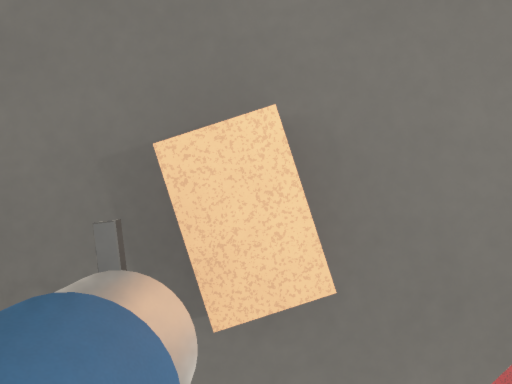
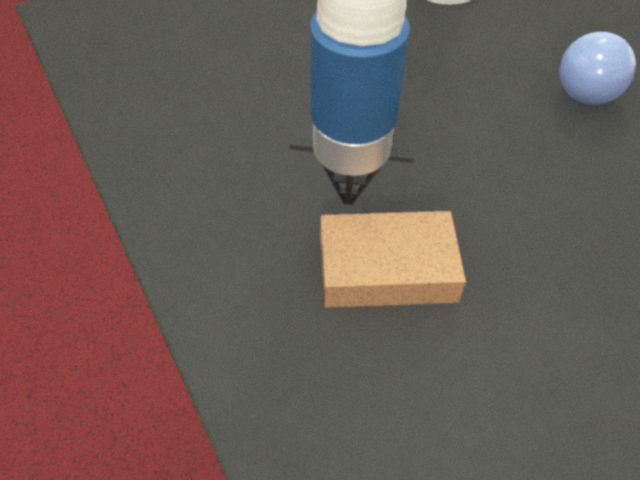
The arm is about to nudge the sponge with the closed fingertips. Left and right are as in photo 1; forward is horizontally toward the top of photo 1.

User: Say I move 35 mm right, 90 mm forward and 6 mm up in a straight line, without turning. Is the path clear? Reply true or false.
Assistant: false
